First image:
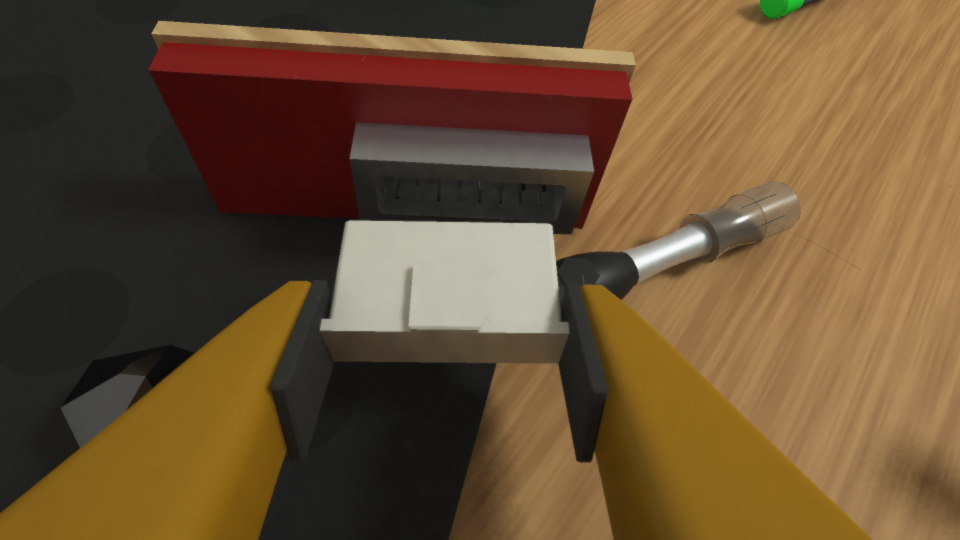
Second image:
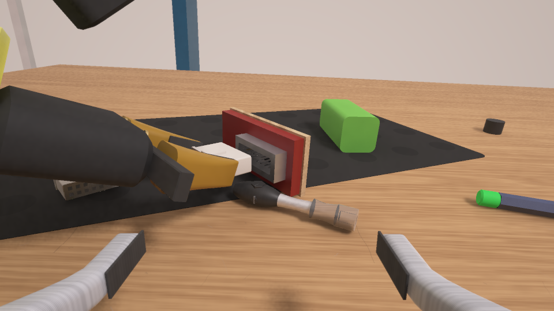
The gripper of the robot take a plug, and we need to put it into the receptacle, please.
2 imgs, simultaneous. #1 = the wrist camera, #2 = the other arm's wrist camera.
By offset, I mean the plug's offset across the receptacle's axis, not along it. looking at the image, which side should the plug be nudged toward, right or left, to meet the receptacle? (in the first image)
right
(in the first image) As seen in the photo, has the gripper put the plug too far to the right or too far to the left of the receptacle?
It has put it too far to the left.
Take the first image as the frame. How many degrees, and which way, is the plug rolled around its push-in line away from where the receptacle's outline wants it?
3° counterclockwise.
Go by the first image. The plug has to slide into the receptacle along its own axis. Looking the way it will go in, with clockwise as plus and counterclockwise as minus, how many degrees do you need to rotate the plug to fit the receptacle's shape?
+3°
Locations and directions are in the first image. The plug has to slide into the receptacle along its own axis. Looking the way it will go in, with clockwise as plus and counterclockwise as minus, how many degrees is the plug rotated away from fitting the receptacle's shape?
-3°
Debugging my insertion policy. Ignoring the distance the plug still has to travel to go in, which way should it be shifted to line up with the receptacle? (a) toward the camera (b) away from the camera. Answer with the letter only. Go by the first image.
b
